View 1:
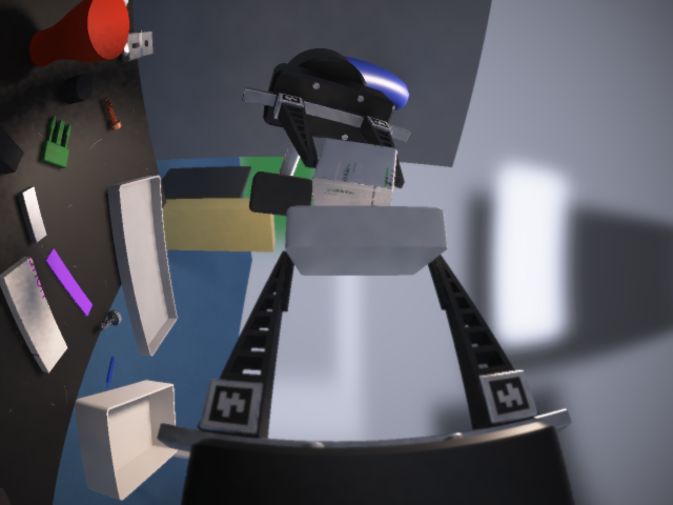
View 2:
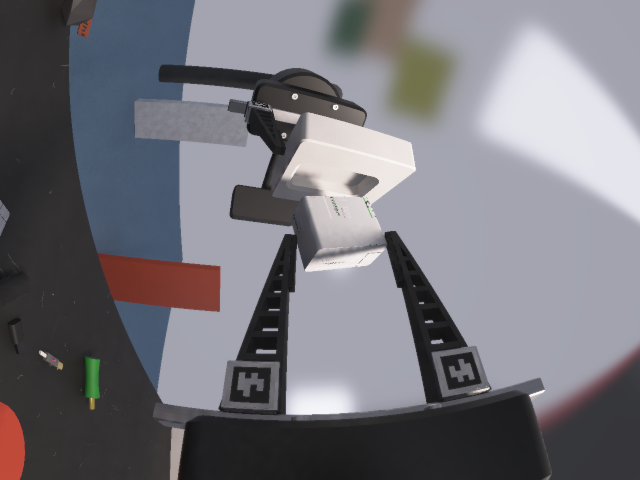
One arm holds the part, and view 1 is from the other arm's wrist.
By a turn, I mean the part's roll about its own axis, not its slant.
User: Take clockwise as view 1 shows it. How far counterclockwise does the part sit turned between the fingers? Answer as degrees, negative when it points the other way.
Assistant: 21.6
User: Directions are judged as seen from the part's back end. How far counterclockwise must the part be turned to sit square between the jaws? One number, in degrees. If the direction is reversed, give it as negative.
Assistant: 21.6
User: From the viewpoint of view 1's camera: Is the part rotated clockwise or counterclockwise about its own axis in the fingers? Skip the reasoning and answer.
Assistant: counterclockwise
